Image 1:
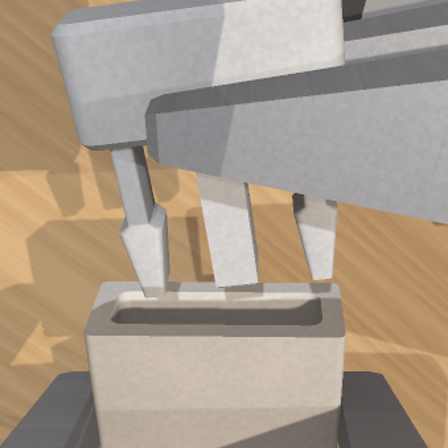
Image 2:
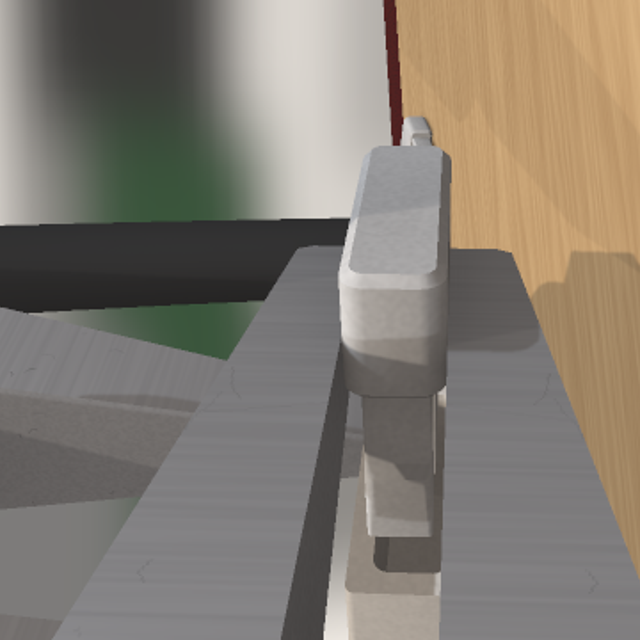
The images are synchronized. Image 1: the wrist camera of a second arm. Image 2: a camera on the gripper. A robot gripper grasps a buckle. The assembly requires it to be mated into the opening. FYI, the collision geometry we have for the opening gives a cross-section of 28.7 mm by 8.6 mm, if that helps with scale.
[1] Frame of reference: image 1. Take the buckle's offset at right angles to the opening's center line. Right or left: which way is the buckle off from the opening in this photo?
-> It's off to the right.
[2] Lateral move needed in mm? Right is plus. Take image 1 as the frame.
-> -3 mm
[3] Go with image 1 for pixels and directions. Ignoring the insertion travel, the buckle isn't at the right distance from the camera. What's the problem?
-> It's too close to the camera.
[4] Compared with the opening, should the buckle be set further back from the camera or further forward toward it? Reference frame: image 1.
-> Further back
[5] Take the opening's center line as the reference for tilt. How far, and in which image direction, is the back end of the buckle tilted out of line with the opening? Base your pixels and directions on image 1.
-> 7° to the left
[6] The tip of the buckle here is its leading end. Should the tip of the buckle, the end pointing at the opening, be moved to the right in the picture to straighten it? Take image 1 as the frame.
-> No
